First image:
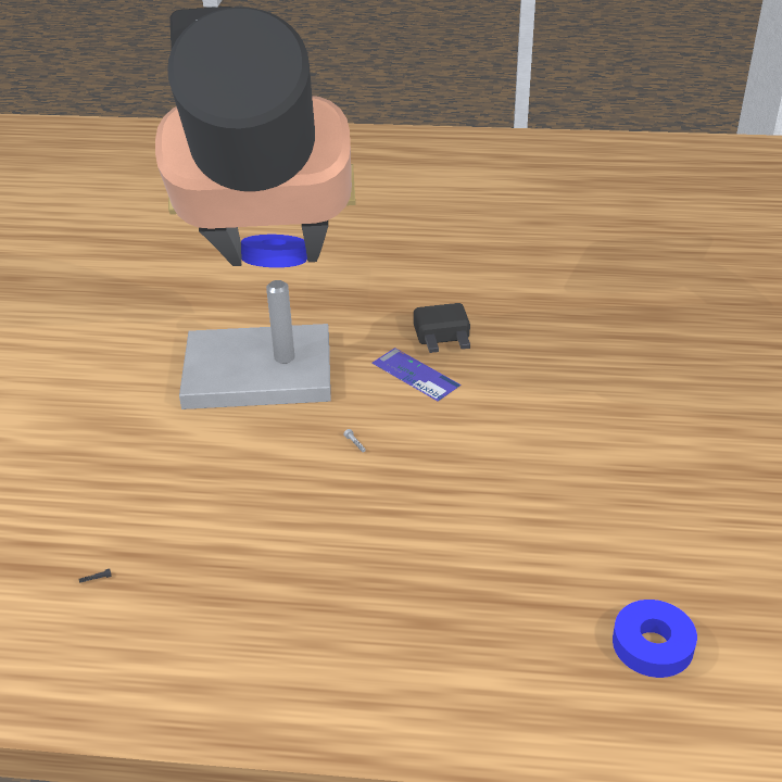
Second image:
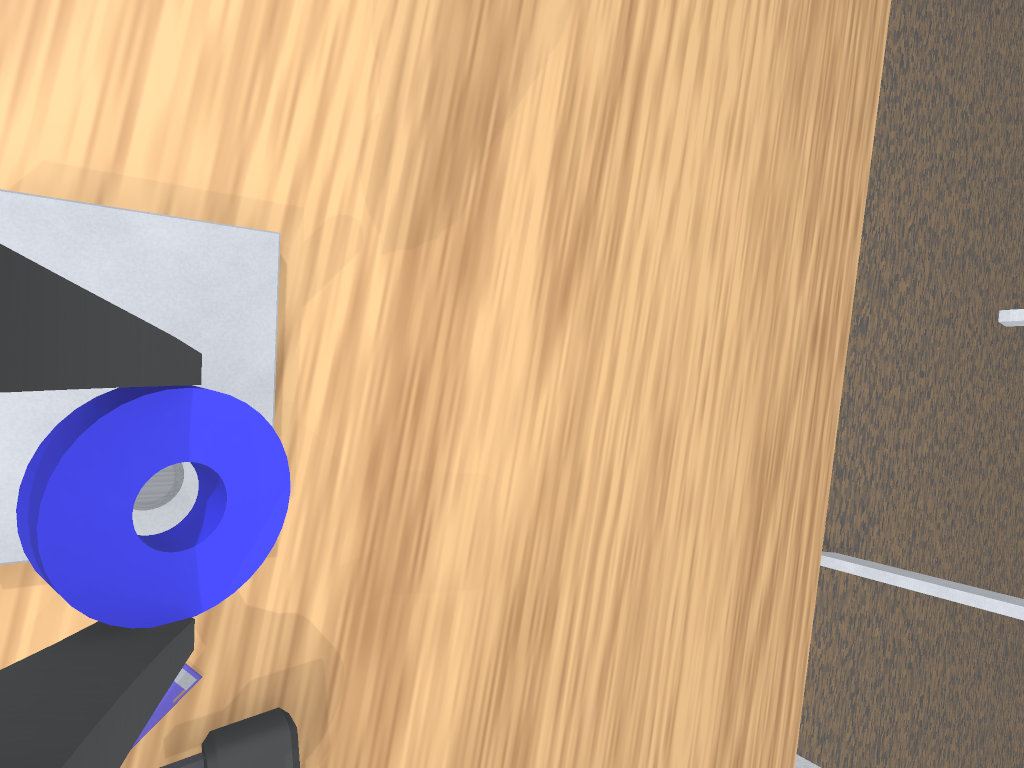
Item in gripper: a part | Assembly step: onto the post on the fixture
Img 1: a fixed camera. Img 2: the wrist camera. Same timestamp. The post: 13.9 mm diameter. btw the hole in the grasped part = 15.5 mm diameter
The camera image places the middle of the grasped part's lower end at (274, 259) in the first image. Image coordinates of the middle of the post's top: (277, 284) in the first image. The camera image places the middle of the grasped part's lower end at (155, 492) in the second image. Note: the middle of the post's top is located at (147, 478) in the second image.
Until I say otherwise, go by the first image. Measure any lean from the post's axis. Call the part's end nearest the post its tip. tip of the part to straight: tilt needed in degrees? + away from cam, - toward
+17°
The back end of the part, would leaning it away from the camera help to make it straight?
No
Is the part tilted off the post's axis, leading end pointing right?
no
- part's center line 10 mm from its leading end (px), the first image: (274, 243)
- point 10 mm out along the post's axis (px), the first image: (275, 271)
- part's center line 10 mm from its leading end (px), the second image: (179, 505)
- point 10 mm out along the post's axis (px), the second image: (151, 485)
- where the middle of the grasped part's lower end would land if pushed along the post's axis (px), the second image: (147, 477)
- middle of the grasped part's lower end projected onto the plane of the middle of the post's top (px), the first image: (276, 284)
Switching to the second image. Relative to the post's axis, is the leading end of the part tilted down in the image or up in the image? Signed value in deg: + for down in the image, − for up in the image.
-5
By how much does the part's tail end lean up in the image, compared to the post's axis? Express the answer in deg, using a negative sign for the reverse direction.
-5
